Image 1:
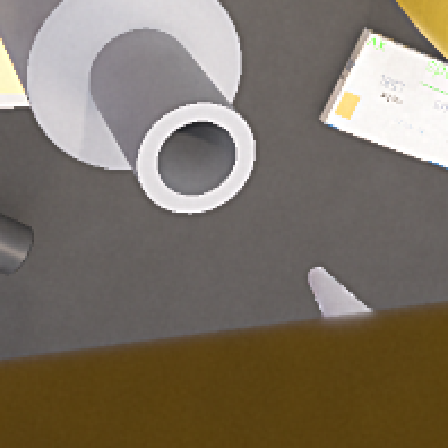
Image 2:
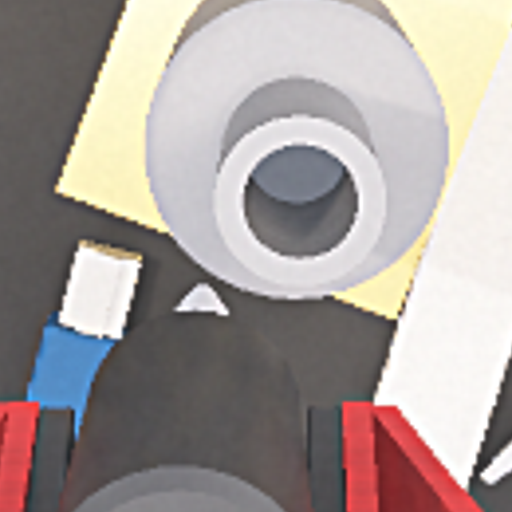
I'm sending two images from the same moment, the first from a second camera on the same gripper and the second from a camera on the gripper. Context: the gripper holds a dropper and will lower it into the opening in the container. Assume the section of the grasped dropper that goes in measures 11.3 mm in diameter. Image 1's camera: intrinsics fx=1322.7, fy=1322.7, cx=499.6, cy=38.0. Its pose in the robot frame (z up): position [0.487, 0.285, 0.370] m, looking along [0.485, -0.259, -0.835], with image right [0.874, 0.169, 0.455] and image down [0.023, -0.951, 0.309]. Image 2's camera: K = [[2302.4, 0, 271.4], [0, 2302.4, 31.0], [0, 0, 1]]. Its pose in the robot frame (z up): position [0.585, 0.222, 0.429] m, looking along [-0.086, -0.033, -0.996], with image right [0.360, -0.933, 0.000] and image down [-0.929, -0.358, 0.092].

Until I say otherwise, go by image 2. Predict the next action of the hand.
Move the dropper 9.0 mm to the right and 1.4 mm toward the bottom of the picture. Then slide it straight in.
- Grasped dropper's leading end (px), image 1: (316, 275)
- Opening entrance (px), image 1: (197, 158)
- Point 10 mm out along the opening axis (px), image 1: (214, 183)
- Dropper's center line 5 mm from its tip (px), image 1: (331, 295)
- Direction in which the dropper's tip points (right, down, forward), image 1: [-0.46, -0.32, 0.83]
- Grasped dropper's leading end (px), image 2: (202, 298)
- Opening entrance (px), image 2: (300, 201)
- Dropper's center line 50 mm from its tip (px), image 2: (190, 463)
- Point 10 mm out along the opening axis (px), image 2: (301, 217)
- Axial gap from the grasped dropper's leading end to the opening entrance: 57.7 mm
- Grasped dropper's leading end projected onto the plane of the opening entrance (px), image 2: (218, 189)
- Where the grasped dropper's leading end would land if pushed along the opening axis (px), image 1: (191, 106)
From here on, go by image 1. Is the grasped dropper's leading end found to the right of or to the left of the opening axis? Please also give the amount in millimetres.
Left, 0.2 mm
